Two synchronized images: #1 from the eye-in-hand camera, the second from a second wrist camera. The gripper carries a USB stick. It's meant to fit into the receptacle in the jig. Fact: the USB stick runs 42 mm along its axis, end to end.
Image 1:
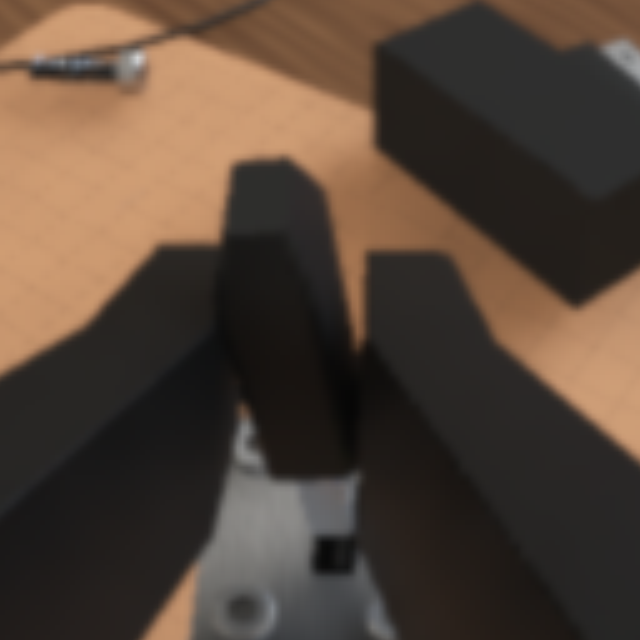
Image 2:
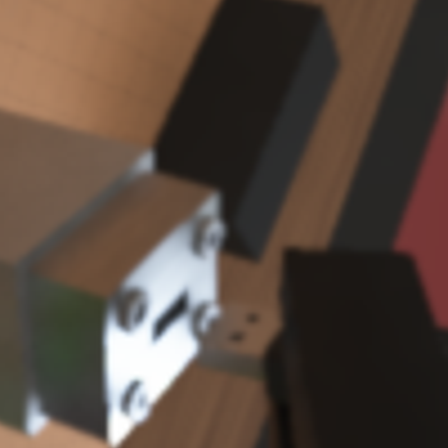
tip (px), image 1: (333, 489)
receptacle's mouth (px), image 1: (334, 527)
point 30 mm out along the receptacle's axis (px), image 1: (330, 350)
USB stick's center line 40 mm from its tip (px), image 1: (263, 215)
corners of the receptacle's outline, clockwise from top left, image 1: (315, 482), (358, 482), (355, 574), (309, 573)
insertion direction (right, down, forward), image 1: [0.02, 0.73, 0.69]
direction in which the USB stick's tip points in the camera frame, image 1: [0.15, 0.72, 0.68]
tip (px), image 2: (212, 332)
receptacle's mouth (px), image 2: (169, 317)
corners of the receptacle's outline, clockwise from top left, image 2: (188, 283), (188, 309), (149, 352), (149, 325)
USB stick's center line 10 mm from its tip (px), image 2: (272, 345)
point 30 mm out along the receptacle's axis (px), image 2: (348, 377)
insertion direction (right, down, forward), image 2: [-0.91, -0.28, 0.31]
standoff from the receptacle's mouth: 8 mm
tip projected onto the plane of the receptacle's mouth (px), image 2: (168, 317)
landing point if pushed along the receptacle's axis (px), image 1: (334, 528)
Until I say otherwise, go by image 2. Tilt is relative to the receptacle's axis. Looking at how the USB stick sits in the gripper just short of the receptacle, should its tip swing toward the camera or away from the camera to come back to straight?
Its tip should swing 5° toward the camera.
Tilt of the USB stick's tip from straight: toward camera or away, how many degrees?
Away, 5°
